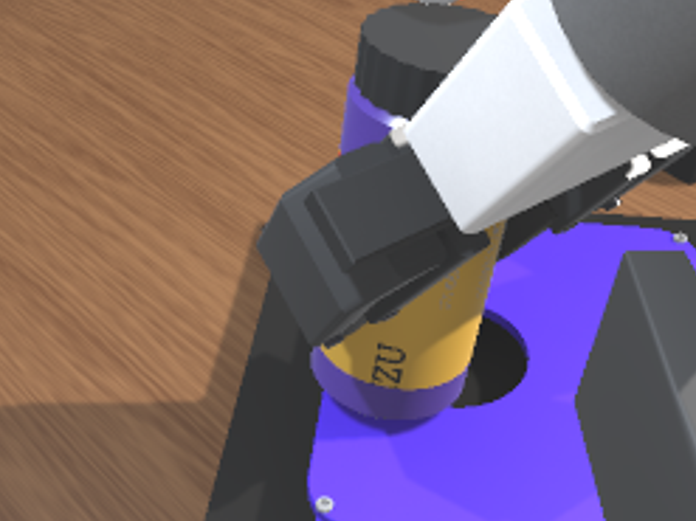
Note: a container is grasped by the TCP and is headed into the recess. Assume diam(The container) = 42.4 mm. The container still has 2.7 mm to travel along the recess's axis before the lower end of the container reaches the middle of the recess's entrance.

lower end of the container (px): (386, 371)
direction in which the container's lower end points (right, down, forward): [-0.09, 0.78, 0.62]
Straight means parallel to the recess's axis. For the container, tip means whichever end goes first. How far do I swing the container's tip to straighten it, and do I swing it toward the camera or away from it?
5°, away from the camera
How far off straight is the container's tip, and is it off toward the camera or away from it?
5°, toward the camera
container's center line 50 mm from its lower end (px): (416, 219)
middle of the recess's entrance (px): (449, 350)
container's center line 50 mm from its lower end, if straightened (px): (395, 226)
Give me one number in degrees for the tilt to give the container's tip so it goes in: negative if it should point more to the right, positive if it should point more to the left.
-6°
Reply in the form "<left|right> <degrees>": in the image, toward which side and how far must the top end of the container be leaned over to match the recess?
left 6
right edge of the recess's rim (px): (529, 358)
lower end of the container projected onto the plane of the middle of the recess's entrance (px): (386, 378)
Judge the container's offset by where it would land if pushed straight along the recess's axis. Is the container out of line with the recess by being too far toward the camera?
Yes
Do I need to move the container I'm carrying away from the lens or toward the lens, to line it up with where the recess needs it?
I need to move it away from the lens.
